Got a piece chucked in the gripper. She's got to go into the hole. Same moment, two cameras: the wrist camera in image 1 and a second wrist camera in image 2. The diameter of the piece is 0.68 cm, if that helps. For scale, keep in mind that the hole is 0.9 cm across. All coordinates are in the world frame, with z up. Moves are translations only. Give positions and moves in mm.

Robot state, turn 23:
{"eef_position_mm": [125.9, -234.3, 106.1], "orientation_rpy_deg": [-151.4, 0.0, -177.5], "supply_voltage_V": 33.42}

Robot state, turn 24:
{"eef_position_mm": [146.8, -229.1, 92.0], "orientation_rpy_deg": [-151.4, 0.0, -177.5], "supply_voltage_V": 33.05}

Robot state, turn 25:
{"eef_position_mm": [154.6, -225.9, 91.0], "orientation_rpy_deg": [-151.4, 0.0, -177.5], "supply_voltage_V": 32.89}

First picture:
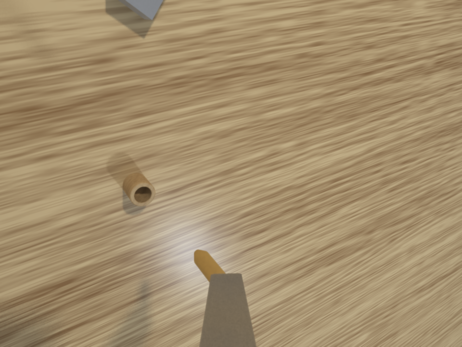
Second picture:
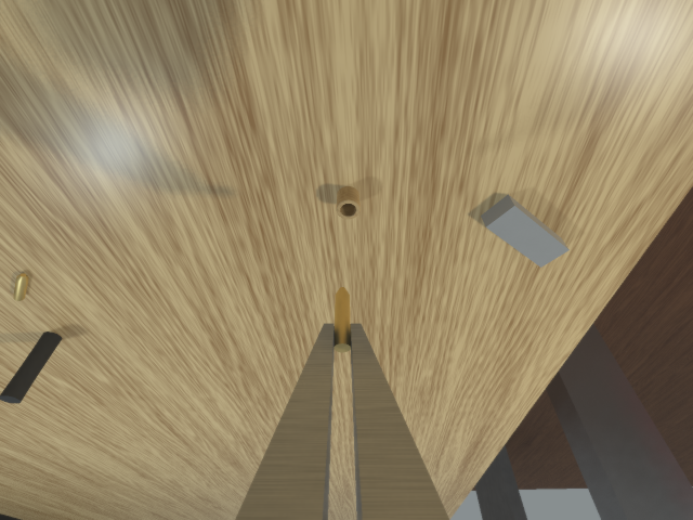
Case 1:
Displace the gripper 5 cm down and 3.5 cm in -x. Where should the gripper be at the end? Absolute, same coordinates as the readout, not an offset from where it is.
[119.6, -225.9, 41.0]
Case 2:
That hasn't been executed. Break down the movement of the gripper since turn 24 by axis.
[7.8, 3.2, -1.0]
